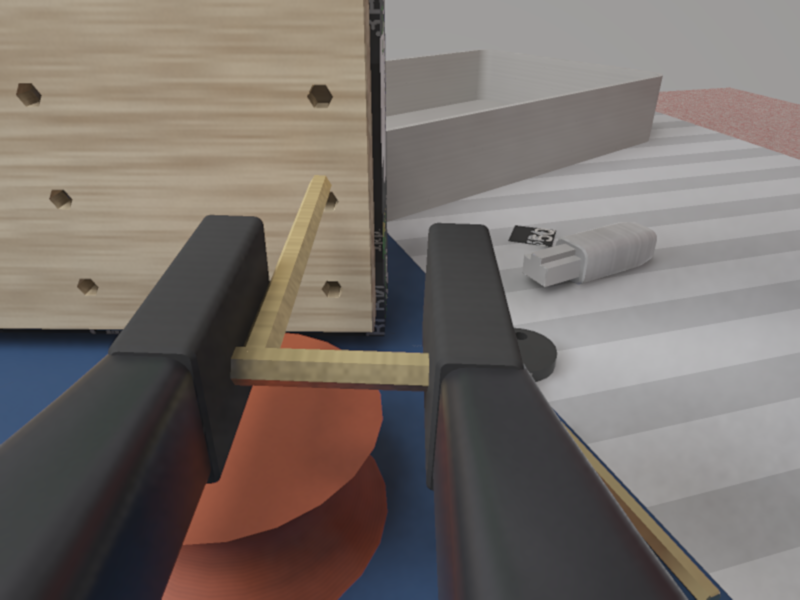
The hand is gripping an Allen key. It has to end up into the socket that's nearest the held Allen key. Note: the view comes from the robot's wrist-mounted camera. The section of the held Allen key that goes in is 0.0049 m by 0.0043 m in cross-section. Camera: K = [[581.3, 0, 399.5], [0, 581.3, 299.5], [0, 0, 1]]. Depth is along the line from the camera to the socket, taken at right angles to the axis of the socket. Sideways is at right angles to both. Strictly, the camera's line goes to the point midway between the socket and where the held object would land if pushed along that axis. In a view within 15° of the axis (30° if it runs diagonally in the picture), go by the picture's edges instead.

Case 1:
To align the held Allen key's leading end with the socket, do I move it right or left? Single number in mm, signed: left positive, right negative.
-2.6

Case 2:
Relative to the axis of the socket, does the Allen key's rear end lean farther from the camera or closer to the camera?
farther

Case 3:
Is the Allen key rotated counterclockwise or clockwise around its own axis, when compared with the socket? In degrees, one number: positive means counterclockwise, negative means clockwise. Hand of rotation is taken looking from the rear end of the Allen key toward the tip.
-2

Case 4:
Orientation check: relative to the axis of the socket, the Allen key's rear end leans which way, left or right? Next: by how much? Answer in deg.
right, 1°

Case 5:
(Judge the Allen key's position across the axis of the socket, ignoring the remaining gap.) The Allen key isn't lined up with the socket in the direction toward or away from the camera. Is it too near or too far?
Too near

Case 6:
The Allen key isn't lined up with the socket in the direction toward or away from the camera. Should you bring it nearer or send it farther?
Farther
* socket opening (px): [326, 201]
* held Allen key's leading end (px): [320, 184]
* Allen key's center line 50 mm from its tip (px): [275, 308]
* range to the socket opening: 14.0 cm
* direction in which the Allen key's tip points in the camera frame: [0.02, -0.54, 0.84]
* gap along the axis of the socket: 6.5 mm
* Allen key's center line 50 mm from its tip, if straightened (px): [274, 297]
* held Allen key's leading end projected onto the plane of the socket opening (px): [324, 174]
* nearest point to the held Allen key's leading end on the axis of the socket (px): [323, 211]
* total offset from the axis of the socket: 6.5 mm
